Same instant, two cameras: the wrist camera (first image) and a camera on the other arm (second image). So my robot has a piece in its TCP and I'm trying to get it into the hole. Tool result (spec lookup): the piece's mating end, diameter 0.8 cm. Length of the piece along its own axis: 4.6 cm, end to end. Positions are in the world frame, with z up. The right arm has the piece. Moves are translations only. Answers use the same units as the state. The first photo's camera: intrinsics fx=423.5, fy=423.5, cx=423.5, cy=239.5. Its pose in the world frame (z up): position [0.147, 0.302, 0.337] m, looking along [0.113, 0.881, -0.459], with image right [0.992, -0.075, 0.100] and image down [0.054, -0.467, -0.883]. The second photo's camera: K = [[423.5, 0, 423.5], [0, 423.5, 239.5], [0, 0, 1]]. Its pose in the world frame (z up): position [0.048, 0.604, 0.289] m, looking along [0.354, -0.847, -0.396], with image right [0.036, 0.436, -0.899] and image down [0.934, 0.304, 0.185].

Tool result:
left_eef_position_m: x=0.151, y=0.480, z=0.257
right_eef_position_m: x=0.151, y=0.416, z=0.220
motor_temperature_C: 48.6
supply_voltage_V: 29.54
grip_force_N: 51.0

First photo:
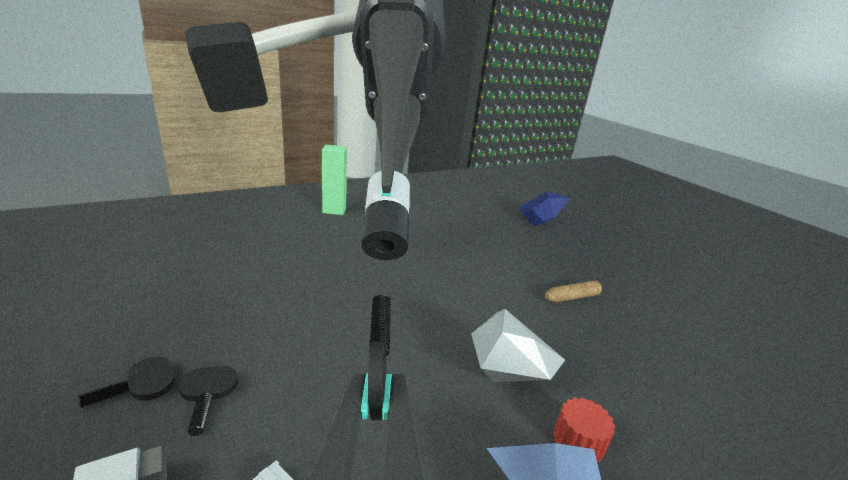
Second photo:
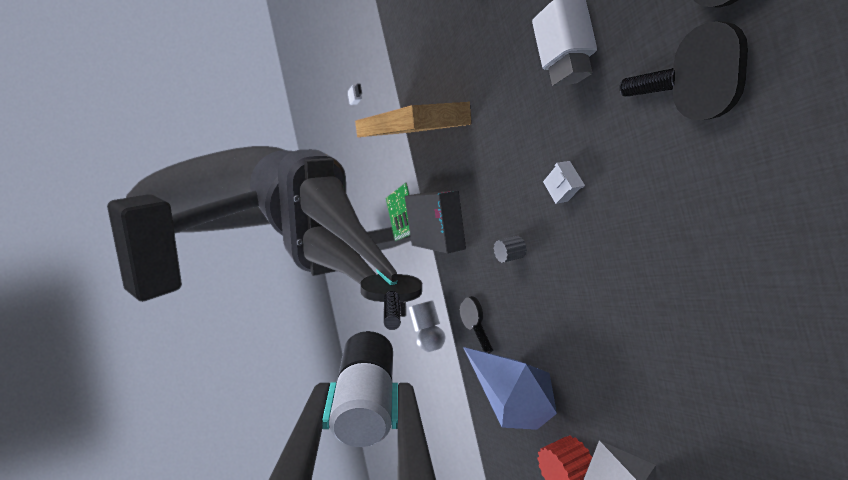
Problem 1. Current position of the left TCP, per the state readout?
x=0.151, y=0.480, z=0.257
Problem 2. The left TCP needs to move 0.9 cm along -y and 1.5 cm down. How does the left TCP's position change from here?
x=0.000, y=-0.009, z=-0.015
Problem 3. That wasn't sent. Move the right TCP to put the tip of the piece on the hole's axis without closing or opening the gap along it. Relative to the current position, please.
x=0.000, y=-0.004, z=0.008
